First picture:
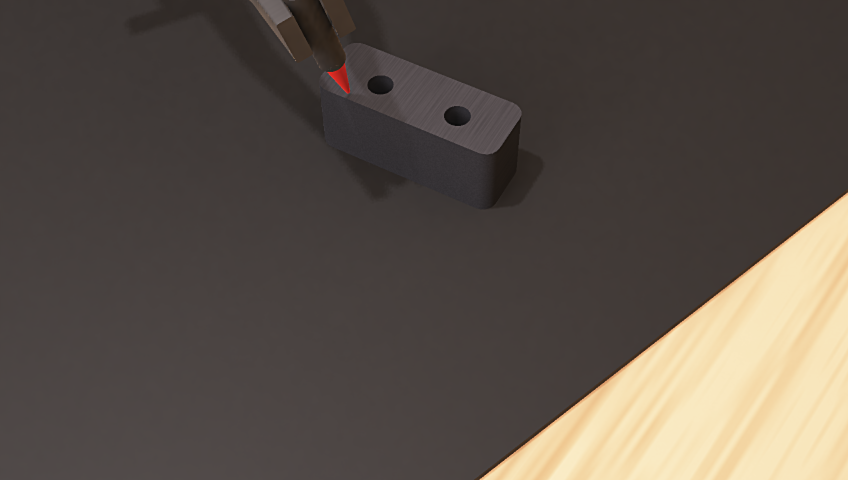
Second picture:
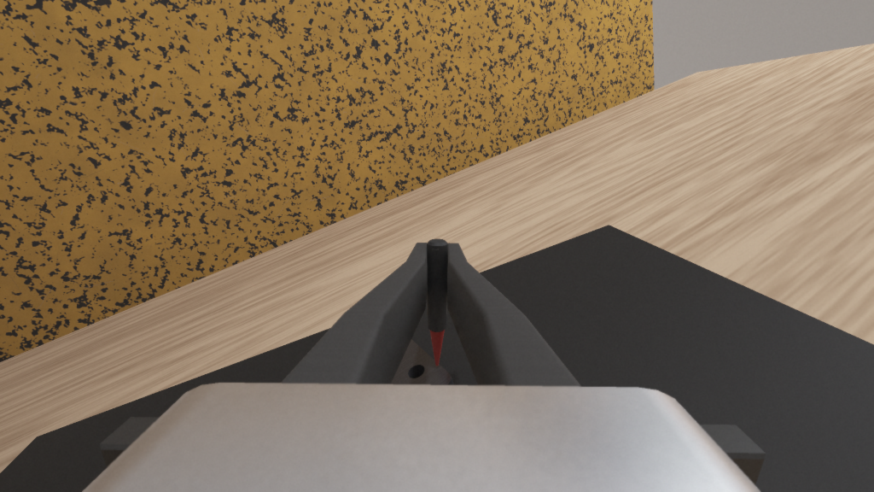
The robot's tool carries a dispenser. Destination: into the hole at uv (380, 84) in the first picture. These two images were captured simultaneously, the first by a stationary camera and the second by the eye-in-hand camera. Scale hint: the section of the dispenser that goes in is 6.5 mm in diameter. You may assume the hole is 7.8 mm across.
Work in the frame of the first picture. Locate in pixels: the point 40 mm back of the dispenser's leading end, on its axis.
(311, 19)

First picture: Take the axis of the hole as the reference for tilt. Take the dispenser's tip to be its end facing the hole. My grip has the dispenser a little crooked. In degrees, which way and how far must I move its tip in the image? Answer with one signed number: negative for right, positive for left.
11°

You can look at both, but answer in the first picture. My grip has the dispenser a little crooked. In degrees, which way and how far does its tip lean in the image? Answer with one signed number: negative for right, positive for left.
-11°

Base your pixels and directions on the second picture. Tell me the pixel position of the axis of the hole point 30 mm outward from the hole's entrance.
(394, 318)

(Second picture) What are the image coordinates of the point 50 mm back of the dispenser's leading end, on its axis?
(437, 256)

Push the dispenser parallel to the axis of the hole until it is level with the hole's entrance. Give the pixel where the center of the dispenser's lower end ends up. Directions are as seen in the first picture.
(348, 95)

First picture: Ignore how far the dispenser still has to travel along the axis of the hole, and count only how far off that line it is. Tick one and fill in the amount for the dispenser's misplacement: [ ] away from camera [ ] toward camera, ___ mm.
Toward camera, 3.4 mm

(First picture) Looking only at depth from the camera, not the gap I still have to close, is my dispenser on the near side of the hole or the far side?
It's on the near side.

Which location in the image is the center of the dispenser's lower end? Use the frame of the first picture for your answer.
(348, 91)

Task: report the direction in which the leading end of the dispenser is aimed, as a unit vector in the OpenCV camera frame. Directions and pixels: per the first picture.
[0.17, 0.35, 0.92]

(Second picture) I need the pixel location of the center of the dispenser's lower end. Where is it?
(437, 365)

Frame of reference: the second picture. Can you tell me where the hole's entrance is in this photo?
(416, 371)

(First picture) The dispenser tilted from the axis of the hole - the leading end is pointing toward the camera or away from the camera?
away

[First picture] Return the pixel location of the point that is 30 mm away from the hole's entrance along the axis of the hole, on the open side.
(376, 7)

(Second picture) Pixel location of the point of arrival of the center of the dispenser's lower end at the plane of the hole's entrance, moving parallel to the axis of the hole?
(438, 367)

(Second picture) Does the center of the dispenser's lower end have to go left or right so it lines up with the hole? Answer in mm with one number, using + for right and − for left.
-9.5

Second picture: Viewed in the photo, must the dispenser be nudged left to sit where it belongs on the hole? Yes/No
Yes

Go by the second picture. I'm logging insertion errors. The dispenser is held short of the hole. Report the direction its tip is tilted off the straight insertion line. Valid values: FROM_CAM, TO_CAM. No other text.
TO_CAM

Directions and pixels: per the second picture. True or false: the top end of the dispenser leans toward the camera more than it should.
False
